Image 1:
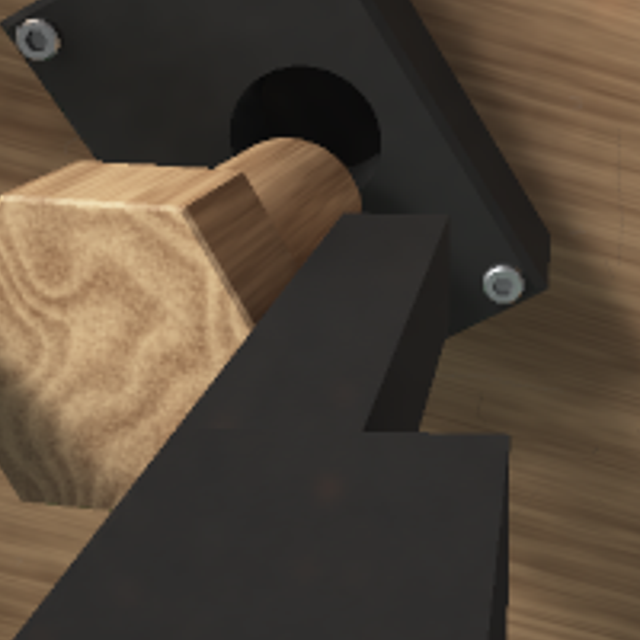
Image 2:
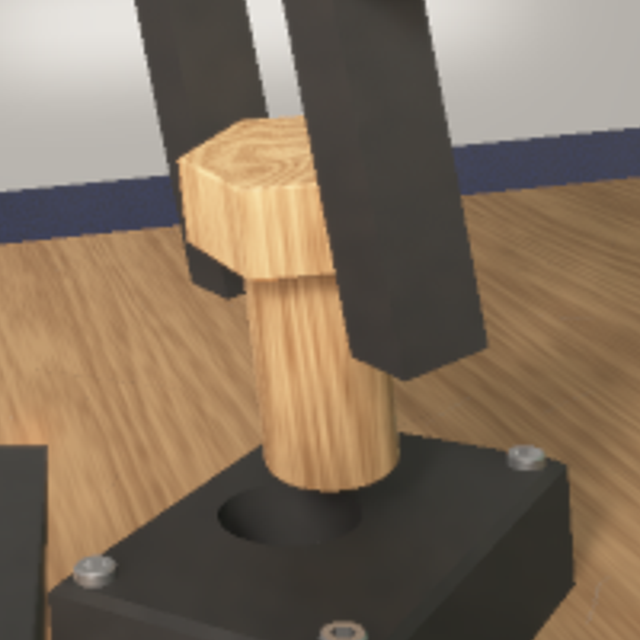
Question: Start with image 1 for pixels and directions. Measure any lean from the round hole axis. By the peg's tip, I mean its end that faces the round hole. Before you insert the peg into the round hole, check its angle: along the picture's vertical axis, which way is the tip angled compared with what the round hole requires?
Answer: Down

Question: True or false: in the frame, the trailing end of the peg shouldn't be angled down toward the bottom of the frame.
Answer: False

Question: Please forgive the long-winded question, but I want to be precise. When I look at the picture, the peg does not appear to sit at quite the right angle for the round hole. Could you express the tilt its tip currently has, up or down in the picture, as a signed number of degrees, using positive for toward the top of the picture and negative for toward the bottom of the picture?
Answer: -6.2°

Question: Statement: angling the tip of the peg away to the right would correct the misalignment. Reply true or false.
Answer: false

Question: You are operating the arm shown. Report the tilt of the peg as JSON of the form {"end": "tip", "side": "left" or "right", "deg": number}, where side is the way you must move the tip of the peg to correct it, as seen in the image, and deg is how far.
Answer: {"end": "tip", "side": "left", "deg": 6.5}

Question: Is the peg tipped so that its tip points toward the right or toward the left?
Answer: Its tip points toward the right.

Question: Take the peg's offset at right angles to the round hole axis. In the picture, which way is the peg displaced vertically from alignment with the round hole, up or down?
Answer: Down

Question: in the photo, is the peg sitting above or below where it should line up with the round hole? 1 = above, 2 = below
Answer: 2

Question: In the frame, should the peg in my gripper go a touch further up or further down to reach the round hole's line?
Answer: up
